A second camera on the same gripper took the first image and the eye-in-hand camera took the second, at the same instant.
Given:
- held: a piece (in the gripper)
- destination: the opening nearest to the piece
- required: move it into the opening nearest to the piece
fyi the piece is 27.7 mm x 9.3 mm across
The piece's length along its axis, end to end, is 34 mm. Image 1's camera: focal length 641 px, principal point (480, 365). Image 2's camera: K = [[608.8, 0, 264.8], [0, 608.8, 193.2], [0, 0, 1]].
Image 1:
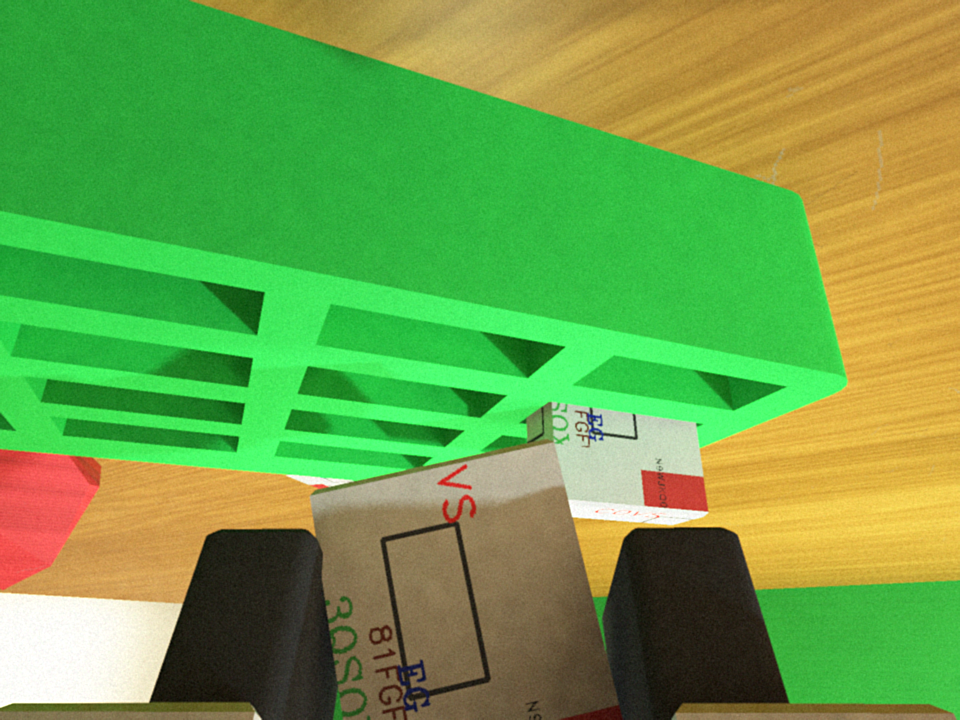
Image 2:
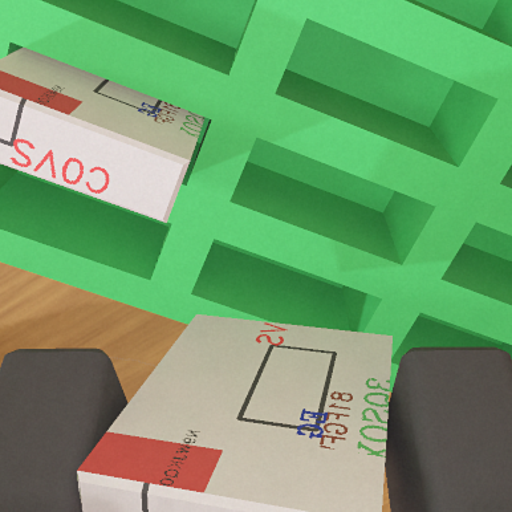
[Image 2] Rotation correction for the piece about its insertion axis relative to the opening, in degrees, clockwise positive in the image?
+23

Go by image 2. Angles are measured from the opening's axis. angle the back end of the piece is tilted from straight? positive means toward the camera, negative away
+10°

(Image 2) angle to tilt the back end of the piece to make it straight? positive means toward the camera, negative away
-10°

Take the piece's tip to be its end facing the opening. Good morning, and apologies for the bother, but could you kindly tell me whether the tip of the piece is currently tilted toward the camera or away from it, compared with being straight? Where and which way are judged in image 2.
Away

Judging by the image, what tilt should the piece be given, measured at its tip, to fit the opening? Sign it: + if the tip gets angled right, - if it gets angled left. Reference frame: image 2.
-12°

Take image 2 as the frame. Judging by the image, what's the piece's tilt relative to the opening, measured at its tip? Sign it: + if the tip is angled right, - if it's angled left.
12°

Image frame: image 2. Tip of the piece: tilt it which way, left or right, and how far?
12° to the left

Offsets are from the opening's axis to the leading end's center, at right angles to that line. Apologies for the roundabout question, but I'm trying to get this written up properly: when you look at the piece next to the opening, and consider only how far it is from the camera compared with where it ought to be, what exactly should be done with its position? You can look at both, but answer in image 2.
Move it farther from the camera

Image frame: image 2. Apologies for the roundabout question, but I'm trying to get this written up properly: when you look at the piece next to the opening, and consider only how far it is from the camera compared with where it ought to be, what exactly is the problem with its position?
It's too close to the camera
